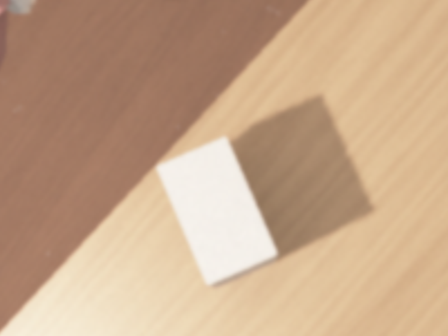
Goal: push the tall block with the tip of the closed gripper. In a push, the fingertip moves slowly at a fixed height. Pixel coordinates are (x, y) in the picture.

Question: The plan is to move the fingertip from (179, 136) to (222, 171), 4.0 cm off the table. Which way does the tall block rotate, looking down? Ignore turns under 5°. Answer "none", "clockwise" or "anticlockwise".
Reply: clockwise

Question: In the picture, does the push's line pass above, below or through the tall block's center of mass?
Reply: Above it

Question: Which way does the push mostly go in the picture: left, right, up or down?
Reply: right
